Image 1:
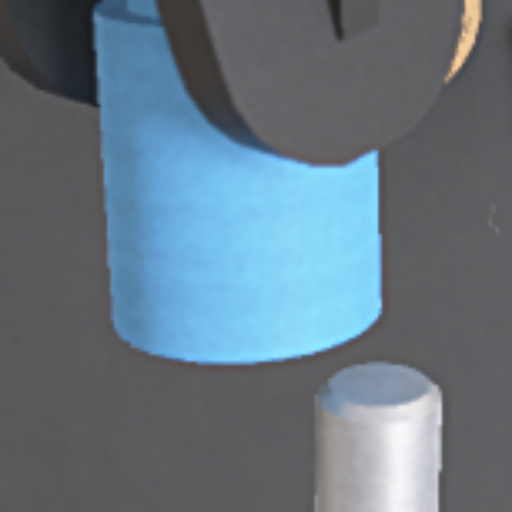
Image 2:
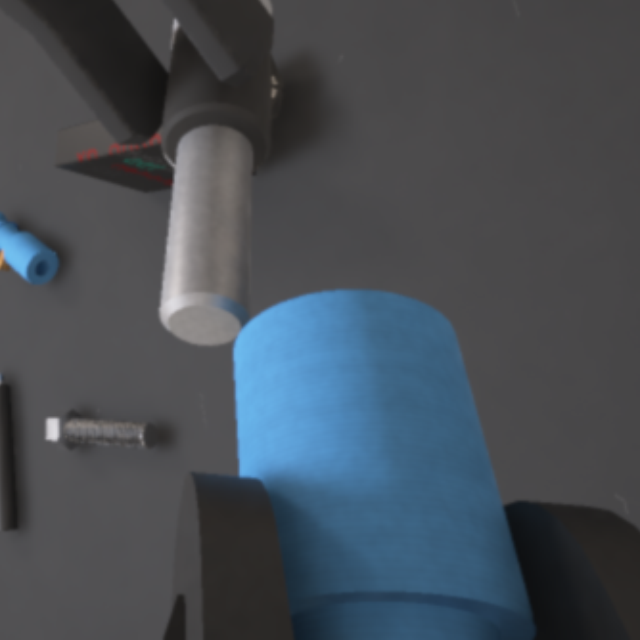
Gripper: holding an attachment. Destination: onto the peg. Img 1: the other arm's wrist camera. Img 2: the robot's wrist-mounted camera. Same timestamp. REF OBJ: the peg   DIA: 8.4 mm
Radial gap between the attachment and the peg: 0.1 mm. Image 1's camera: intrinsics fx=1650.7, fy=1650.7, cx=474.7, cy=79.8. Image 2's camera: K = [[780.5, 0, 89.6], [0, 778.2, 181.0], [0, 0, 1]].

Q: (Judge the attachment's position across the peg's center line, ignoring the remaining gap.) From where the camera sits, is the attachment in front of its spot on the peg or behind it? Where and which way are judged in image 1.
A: behind
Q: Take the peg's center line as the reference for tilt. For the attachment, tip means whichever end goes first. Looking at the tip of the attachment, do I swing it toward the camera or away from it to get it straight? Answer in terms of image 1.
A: Away
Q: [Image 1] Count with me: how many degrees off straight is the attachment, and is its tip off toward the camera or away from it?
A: 3 degrees, toward the camera.
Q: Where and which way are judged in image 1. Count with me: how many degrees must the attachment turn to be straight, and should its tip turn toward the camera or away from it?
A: 3 degrees, away from the camera.
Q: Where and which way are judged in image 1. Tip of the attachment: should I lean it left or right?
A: Left.
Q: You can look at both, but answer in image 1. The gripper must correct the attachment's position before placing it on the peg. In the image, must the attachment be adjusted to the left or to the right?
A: To the right
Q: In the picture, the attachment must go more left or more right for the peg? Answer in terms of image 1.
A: More right
